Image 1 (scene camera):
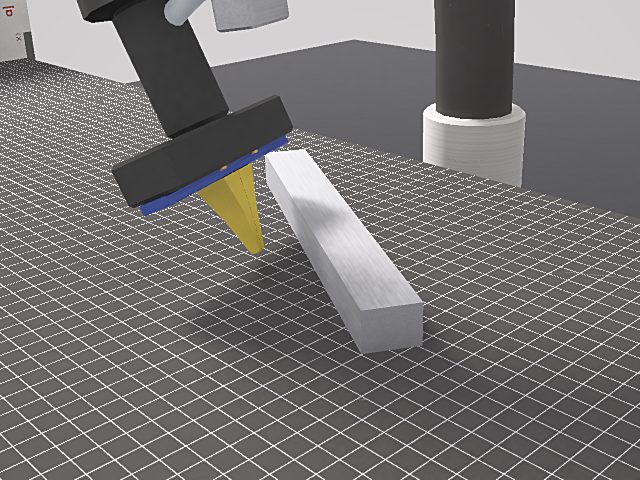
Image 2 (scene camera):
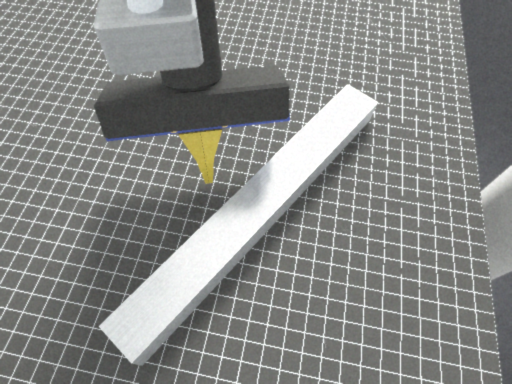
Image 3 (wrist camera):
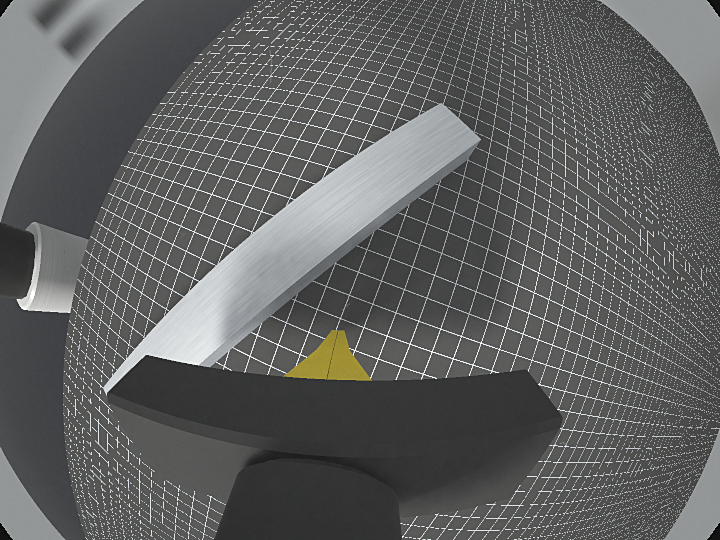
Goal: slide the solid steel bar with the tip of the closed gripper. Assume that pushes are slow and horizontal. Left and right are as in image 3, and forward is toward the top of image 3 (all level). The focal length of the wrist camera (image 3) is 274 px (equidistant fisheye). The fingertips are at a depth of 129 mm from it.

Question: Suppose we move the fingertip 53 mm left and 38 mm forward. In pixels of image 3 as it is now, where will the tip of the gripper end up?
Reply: [240, 258]

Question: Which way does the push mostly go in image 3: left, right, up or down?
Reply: left

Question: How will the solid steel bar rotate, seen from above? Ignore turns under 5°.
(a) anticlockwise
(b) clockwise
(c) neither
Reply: c

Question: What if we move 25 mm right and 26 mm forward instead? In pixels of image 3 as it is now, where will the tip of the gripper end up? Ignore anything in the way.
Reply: [390, 282]

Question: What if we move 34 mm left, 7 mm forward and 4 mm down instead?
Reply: [273, 319]

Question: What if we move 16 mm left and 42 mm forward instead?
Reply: [307, 249]
